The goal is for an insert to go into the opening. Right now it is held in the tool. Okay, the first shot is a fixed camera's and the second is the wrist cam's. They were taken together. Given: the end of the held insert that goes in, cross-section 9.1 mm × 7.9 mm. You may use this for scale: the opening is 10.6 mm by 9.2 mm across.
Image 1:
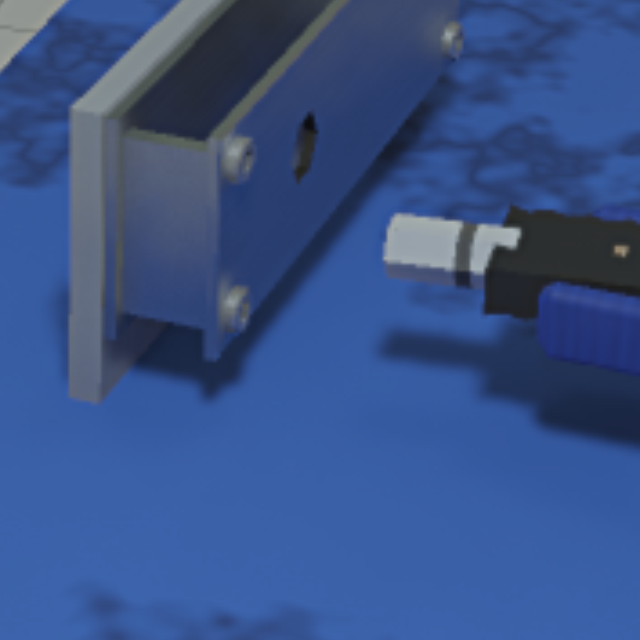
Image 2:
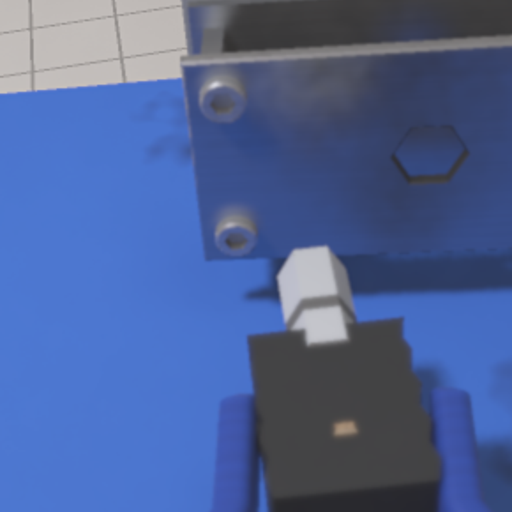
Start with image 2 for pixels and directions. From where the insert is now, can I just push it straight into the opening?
Not yet. Tilt the insert's tail end 7° left, pivoting on its tip. Shift the insert 17.3 mm right and 3.0 mm towards the camera. Then slide it straight in.
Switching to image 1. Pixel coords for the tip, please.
(390, 245)
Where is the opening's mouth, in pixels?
(304, 147)
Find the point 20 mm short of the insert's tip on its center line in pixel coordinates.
(527, 262)
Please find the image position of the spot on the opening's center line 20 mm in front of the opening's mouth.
(430, 170)
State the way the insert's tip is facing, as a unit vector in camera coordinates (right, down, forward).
[-0.98, -0.08, 0.19]
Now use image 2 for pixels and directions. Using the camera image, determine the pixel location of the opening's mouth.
(430, 155)
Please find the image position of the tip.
(311, 270)
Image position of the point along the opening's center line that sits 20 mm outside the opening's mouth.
(441, 243)
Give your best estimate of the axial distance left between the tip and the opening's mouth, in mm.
19.8
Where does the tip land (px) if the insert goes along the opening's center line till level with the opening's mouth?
(310, 184)
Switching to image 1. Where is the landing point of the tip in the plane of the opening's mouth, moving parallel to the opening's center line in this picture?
(262, 220)
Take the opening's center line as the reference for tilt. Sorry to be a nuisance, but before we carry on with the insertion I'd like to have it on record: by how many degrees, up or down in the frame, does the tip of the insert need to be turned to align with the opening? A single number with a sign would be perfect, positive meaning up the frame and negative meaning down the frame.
+4°
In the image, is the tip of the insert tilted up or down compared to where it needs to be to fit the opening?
down
